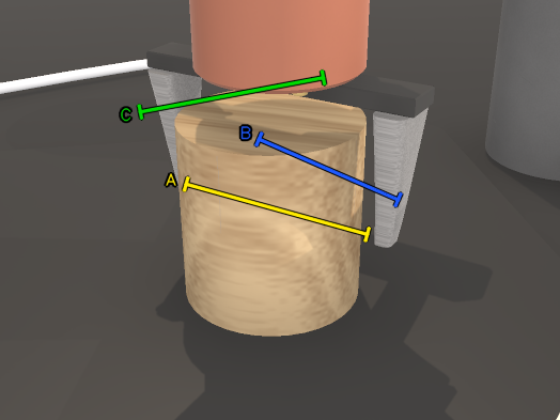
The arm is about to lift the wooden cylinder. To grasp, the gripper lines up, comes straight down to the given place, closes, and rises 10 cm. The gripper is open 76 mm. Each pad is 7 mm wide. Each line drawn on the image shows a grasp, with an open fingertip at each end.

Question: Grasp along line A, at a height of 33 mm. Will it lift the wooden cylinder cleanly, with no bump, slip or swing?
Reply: Yes
